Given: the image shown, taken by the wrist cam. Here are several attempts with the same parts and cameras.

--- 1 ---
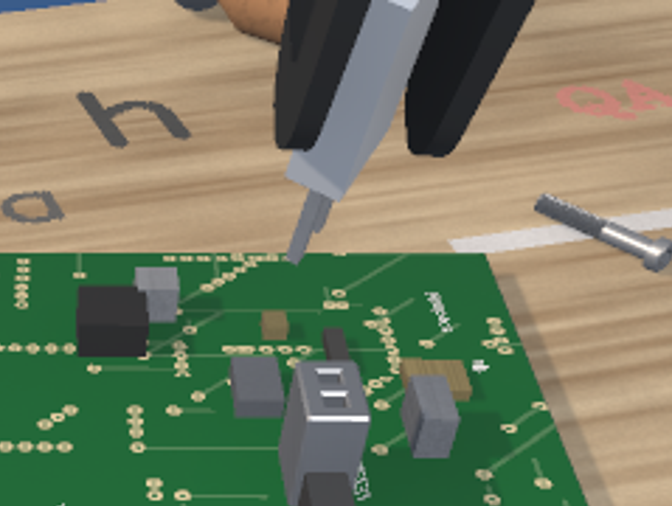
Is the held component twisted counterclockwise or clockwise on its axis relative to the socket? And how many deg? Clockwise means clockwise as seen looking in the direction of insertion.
clockwise, 28.9 degrees
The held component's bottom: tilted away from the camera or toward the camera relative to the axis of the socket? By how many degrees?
away, 18.5 degrees
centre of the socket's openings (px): [333, 387]
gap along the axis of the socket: 18.4 mm

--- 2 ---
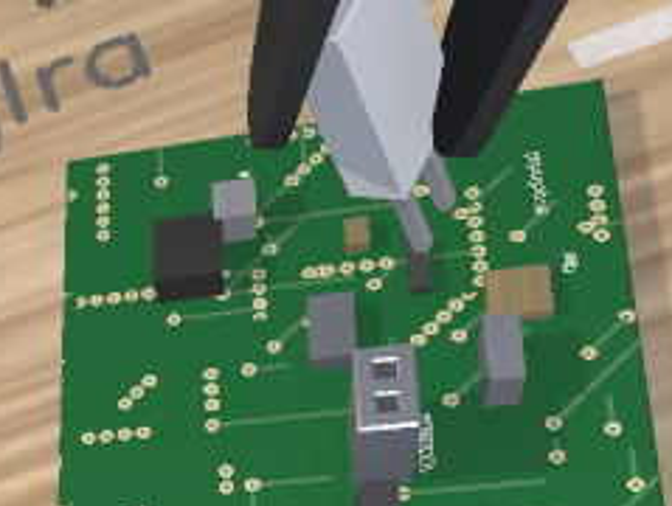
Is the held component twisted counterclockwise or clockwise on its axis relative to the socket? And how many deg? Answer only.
clockwise, 31.2 degrees
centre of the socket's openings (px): [386, 384]
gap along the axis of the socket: 26.1 mm
